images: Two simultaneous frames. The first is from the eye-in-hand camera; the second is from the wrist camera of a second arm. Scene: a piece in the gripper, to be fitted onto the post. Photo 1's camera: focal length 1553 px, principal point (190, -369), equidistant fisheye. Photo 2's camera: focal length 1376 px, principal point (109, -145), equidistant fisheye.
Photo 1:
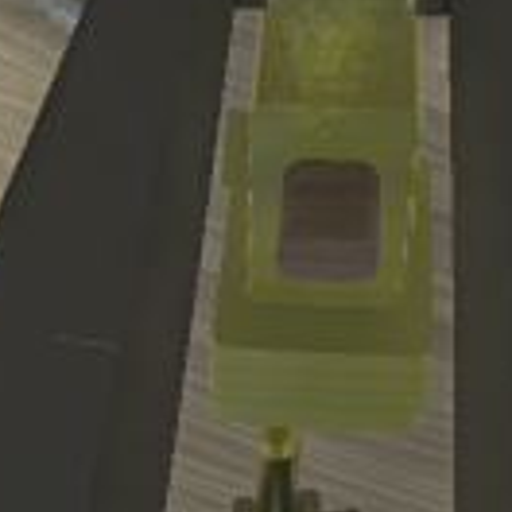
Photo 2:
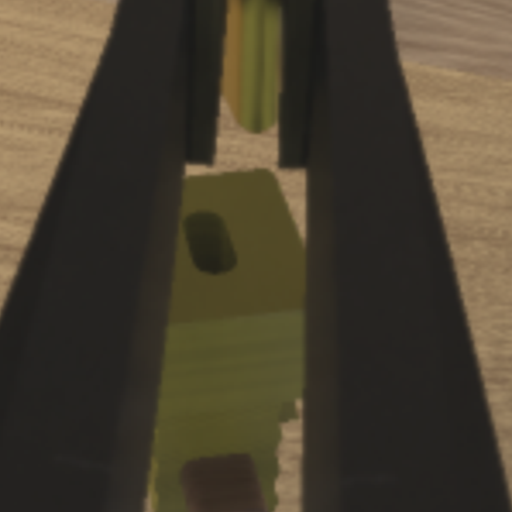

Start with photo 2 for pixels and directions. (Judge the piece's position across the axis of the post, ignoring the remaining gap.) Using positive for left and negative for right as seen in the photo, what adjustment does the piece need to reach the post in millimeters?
-2.9 mm
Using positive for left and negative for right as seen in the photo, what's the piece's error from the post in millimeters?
+2.9 mm
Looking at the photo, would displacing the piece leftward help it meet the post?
No
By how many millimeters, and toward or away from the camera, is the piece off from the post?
0.7 mm toward the camera.
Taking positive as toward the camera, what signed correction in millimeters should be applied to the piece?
-0.7 mm
